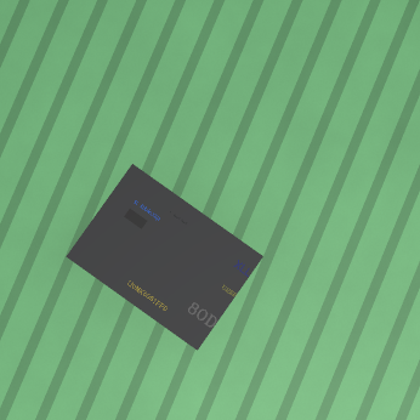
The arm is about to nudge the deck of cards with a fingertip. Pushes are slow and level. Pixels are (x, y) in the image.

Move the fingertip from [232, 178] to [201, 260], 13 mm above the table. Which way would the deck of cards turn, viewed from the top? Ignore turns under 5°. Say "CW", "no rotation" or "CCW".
CW
